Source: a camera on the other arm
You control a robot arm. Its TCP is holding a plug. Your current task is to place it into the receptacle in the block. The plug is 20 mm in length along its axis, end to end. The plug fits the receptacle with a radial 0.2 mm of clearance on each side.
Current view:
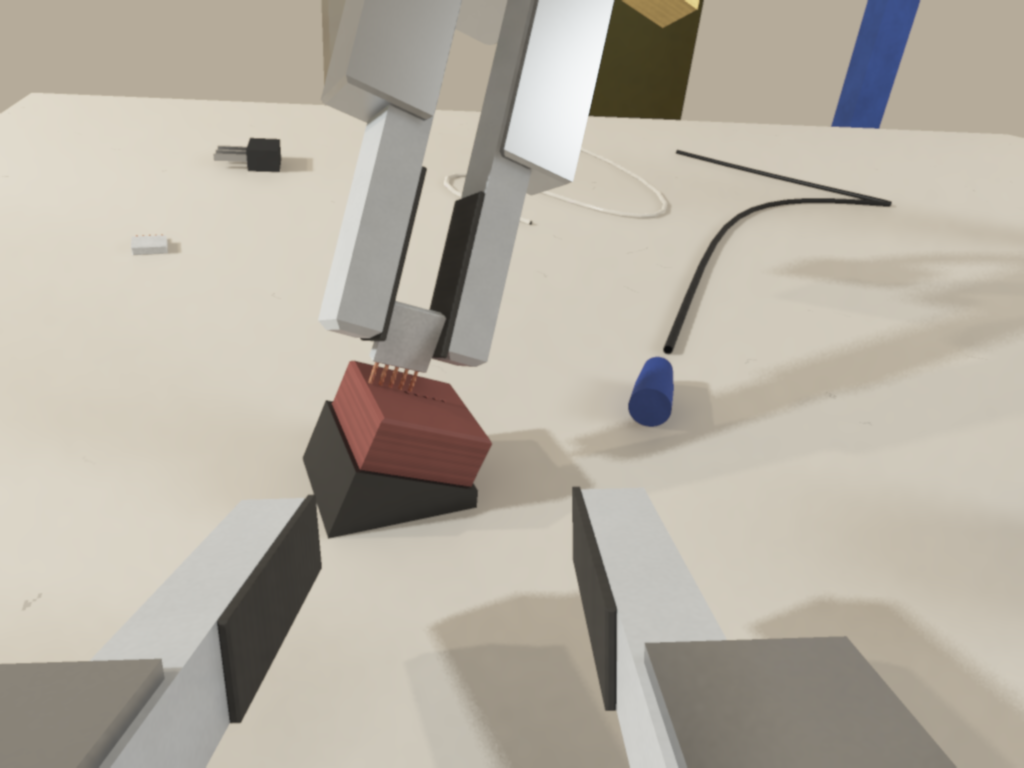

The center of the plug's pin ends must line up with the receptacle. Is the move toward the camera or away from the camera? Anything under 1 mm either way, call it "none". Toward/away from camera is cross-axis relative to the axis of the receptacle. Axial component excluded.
away
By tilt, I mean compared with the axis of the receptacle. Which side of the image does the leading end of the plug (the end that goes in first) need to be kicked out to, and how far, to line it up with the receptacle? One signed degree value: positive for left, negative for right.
4°
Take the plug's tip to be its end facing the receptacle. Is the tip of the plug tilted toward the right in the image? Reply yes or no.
yes
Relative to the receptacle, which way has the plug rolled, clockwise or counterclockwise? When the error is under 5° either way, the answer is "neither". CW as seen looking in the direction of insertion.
neither
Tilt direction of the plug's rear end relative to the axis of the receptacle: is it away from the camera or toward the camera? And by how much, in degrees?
away, 4°
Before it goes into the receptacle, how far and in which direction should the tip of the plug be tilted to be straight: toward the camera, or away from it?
4° away from the camera
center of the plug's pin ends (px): [390, 386]
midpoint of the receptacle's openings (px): [425, 396]
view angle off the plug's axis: 72°
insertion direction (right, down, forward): [-0.42, 0.86, 0.30]
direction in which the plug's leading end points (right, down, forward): [-0.35, 0.90, 0.25]
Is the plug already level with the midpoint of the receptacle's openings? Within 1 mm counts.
yes
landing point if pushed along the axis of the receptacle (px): [389, 388]
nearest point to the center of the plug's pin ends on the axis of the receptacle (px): [426, 395]
